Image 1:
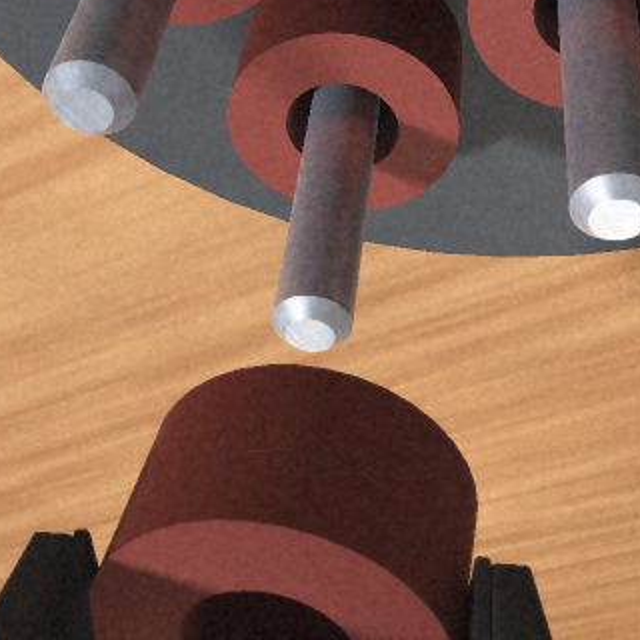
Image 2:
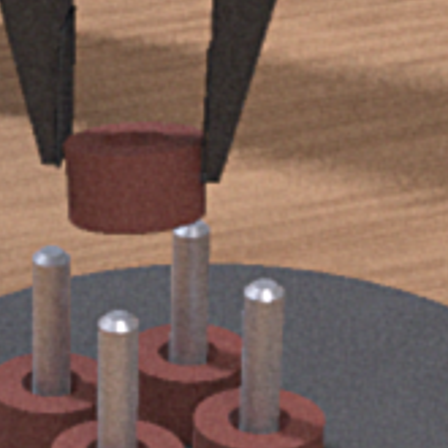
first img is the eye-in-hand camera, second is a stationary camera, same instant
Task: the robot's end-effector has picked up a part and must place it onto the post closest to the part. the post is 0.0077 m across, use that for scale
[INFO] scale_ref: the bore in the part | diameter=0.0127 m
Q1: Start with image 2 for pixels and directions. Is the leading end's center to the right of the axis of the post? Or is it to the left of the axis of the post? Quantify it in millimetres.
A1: Right, 3.3 mm
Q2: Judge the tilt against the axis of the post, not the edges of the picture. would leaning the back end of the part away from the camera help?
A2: no
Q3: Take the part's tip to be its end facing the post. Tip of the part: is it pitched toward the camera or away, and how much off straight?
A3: Toward, 10°
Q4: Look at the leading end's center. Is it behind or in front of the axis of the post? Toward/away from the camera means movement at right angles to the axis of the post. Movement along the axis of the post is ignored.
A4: Behind
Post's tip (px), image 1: [310, 335]
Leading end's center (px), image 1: [313, 487]
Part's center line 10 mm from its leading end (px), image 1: [285, 591]
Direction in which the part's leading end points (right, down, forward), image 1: [0.17, -0.53, 0.83]
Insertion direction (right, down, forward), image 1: [0.09, -0.66, 0.74]
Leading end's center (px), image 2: [137, 216]
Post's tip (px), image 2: [118, 316]
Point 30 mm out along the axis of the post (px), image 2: [120, 173]
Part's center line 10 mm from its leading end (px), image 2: [134, 165]
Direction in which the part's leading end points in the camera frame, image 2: [0.08, 0.94, 0.35]
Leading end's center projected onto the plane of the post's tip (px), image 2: [136, 306]
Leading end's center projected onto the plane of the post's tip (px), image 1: [338, 304]
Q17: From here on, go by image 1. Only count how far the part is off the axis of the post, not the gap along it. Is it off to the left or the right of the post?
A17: right
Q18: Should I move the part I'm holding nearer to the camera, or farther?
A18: I should move it farther.
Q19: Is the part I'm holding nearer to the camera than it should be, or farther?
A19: It's nearer than it should be.
